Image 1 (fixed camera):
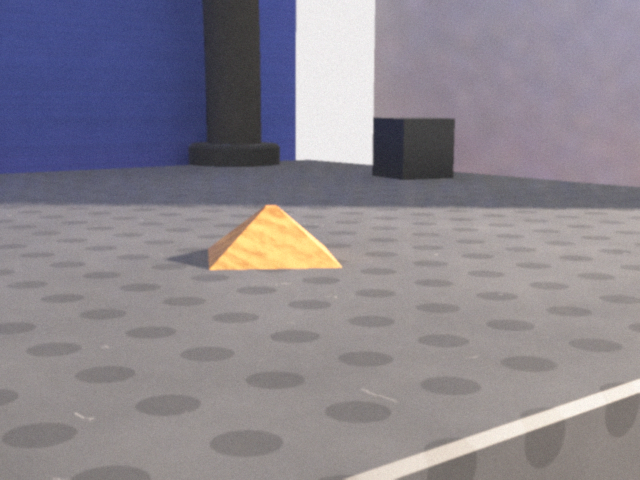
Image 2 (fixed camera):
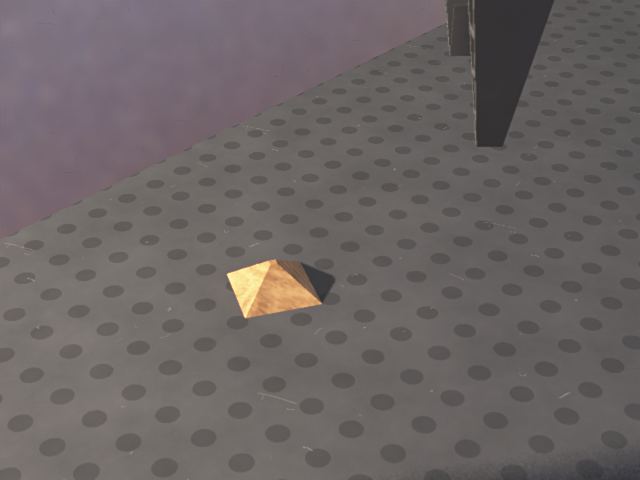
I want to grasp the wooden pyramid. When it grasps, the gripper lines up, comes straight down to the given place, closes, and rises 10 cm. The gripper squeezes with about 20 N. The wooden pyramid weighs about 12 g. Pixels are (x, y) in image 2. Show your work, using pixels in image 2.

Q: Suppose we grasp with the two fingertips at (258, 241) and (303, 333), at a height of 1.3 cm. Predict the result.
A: Way in: clear.
The fingers overlap it by 0.8 cm from their tips.
They meet a corner or a slope.
That's too steep for friction to hold.
Answer: It slips out of the fingers as they lift.
